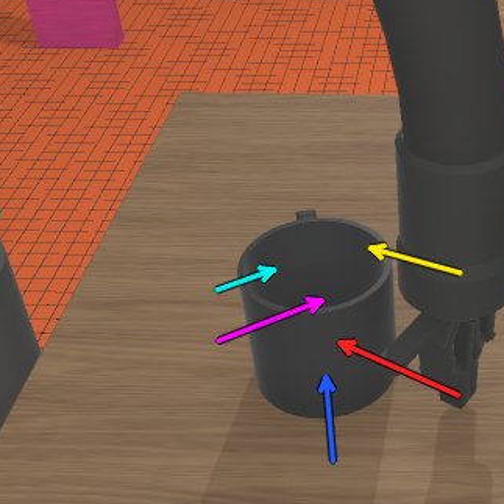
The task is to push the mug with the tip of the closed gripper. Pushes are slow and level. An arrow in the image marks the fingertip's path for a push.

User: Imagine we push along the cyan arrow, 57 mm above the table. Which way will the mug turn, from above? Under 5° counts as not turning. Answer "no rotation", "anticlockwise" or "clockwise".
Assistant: clockwise
